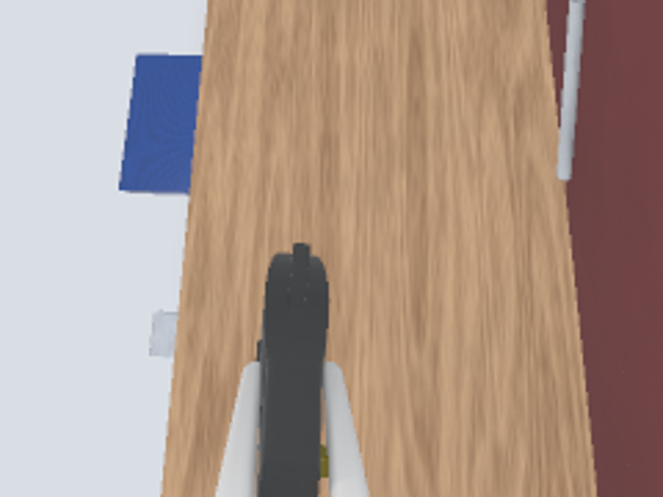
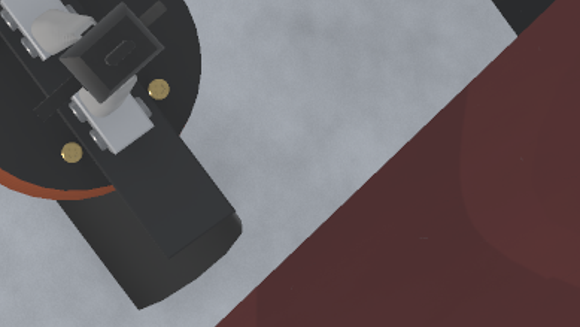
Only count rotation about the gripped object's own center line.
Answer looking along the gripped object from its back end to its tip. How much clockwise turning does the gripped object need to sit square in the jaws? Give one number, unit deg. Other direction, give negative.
-5
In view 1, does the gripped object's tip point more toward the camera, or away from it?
away
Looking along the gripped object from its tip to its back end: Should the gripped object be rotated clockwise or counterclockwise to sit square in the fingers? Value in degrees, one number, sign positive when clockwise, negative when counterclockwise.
5
